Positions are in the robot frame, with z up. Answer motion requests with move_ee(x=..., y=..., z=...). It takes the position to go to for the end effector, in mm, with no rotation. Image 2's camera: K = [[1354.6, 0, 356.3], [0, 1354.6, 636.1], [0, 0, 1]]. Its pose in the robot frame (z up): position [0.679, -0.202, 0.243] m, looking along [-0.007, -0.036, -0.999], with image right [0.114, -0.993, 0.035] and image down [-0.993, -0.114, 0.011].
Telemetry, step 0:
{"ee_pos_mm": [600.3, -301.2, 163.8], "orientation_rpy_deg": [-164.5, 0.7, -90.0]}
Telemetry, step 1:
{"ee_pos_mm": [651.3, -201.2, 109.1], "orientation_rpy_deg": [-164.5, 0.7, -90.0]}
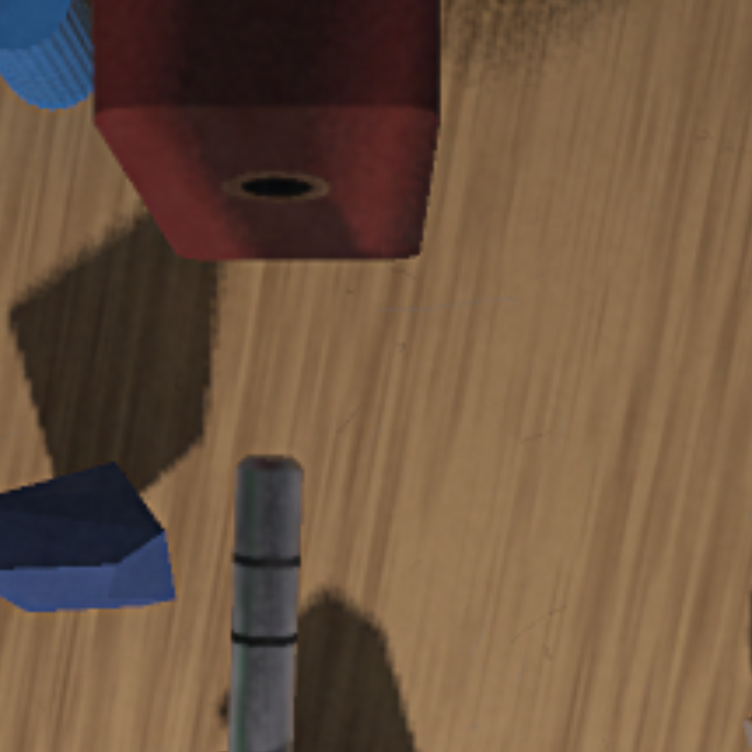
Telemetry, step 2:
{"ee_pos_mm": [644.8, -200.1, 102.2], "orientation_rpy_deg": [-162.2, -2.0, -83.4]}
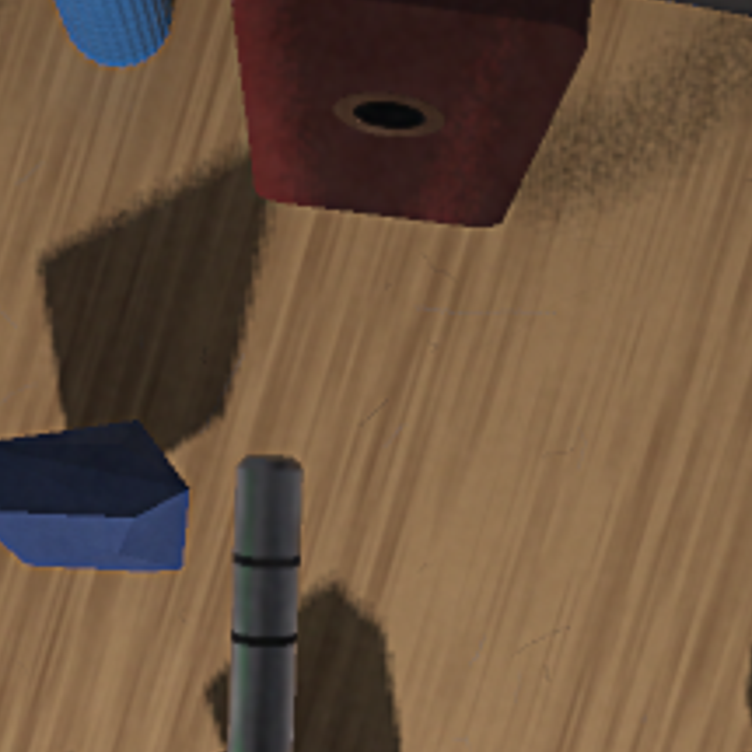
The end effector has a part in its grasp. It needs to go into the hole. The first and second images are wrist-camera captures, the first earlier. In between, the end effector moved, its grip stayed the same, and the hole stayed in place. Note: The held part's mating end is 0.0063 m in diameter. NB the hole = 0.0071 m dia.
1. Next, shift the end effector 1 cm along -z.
move_ee(x=644.8, y=-200.1, z=92.2)

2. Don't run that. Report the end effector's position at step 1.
[651.3, -201.2, 109.1]
